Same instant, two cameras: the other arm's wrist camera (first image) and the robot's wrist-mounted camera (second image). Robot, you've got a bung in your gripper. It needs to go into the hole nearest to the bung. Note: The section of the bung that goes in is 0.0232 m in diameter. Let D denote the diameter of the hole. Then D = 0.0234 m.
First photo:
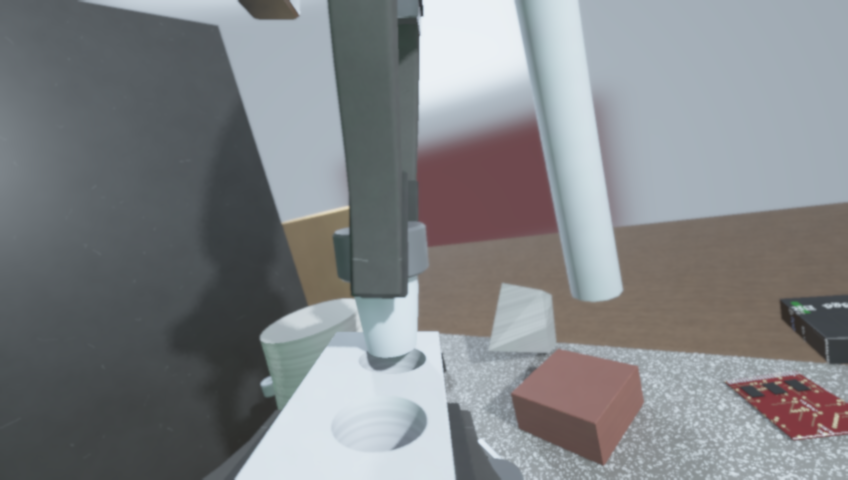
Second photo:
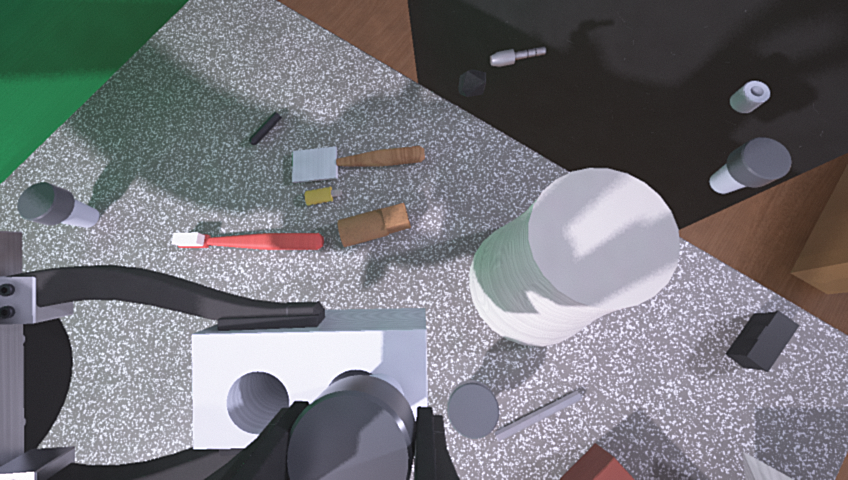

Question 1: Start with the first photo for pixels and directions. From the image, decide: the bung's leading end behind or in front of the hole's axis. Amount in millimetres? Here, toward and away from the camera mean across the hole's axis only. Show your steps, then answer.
The first photo: tip at [392, 345], hole at [392, 358]
The second photo: tip at [379, 398], hole at [355, 400]
Let g be the gap along the axis, d the offset away from the first photo's camera, and s the offset to the right in the first photo
s ≈ -0.2 mm
In the first photo it looks 4.6 mm out along the axis: 0.92 g + 0.4 d = 4.6
In the second photo it looks 7.7 mm across the axis (right is positive): 0.88 d + 0.48 s = 7.7
Solving: g = 1.1 mm, d = 8.9 mm
Final answer: 8.9 mm behind
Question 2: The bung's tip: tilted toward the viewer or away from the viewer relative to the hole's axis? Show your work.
If it were straight, the bung would be seen about 68° from end-on
It's seen about 65° from end-on
Its back end leans 68 - 65 = 3° toward the viewer, so its tip points away from the viewer
Final answer: away
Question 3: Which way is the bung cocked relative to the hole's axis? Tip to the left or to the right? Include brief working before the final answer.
Tip at [392, 345]
10 mm back along its center line: [389, 319]
If it were straight, that would be at [391, 319]
The difference has a component of 2.6 px to the left
At about 2.74 px/mm, that's 2.6 / 2.74 = 0.9 mm
Its back end leans asin(0.9 / 10) = 5° that way, so its tip points to the right
Final answer: right
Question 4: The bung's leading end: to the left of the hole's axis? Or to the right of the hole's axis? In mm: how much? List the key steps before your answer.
Tip at [392, 345], hole at [392, 358]
Gap along the axis ≈ 1.1 mm
Pushed straight in, it lands at [392, 348]
Its miss has a component of 0.6 px to the left
Scale that way ≈ 2.81 px/mm
Offset = 0.6 / 2.81 = 0.2 mm
Final answer: 0.2 mm left
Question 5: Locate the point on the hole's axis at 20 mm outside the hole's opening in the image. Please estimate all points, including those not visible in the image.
[392, 301]
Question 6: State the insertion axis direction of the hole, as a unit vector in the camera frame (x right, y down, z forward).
[0.00, 1.00, 0.09]
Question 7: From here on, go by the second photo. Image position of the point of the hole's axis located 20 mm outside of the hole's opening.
[344, 428]
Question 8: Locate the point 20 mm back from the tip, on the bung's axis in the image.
[367, 420]
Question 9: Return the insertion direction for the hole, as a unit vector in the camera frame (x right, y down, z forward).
[-0.01, 0.01, 1.00]
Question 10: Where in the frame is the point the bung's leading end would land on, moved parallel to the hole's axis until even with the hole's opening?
[379, 397]
